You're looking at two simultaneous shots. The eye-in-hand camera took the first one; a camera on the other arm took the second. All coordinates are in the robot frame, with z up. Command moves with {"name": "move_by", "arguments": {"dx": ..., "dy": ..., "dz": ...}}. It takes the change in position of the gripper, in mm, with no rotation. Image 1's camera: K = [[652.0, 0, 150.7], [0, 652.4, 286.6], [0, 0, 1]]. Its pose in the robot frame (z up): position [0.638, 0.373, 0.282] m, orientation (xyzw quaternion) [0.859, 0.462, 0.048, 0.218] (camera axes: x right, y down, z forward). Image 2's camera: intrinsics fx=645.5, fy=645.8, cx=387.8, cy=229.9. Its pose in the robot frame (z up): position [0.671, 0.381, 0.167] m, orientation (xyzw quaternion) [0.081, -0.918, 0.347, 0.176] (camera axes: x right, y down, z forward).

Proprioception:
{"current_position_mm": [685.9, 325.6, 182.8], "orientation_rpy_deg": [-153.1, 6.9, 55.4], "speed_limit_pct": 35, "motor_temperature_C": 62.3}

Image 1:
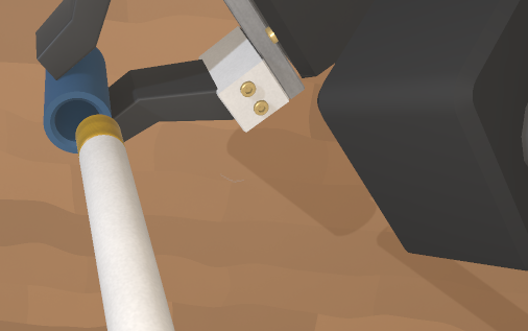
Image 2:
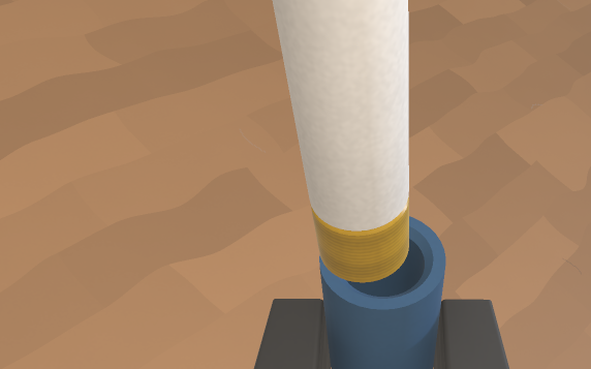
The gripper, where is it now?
[685.9, 325.6, 182.8]
